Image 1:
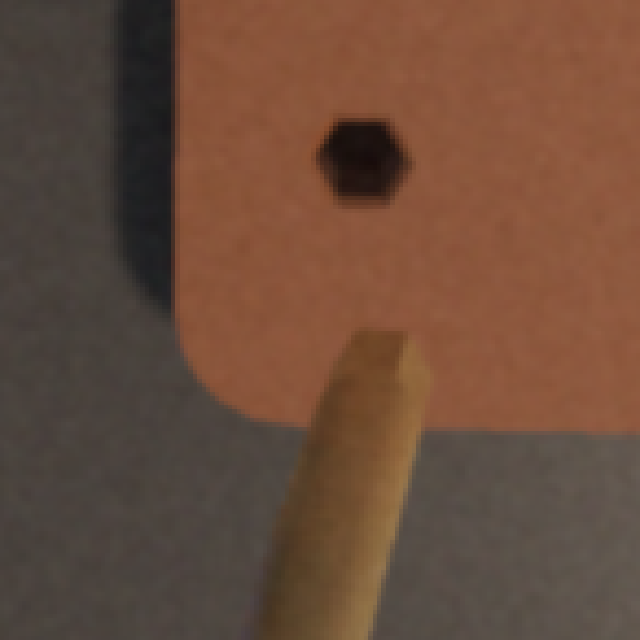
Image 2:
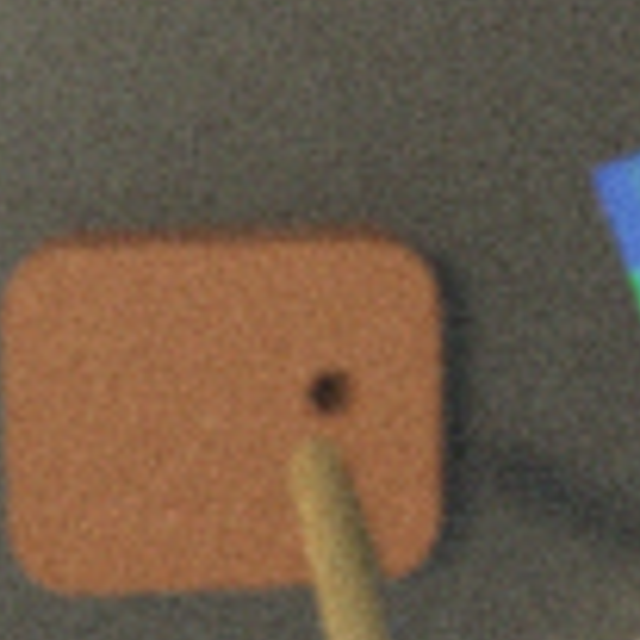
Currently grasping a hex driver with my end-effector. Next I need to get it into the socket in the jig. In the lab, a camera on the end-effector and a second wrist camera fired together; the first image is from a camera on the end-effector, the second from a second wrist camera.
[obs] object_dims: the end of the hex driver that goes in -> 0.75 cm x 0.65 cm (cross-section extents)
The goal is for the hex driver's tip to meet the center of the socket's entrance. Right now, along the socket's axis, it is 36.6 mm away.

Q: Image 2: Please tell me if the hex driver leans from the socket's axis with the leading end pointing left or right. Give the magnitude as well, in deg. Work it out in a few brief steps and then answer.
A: Leading end at (317, 459)
30 mm back along its center line: (344, 555)
If it were straight, that would be at (311, 558)
The difference has a component of 32.8 px right
At about 8.87 px/mm, that's 32.8 / 8.87 = 3.7 mm
Its tail end leans asin(3.7 / 30) = 7° that way, so its leading end points left
=> Left, 7°

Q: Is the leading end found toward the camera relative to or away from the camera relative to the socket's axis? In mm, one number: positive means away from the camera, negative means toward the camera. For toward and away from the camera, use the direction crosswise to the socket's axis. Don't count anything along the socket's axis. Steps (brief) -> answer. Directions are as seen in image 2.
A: Image 2: leading end at (317, 459), socket at (333, 395)
Image 1: leading end at (382, 370), socket at (359, 161)
Let g be the gap along the axis, d the offset away from image 2's camera, and s the offset to the right in image 2
s ≈ -1.7 mm
In image 2 it looks 8.2 mm out along the axis: 0.33 g + 0.94 d + 0.01 s = 8.2
In image 1 it looks 15.2 mm out along the axis: 0.3 g - 0.95 d - 0.11 s = 15.2
Solving: g = 36.8 mm, d = -4.2 mm
=> -4.2

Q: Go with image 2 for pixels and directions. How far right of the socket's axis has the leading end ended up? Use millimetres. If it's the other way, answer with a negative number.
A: -1.7
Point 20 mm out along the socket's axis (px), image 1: (361, 239)
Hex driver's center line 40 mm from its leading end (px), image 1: (312, 604)
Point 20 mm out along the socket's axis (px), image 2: (331, 444)
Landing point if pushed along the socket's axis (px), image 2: (324, 367)
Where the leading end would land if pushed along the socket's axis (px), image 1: (375, 212)
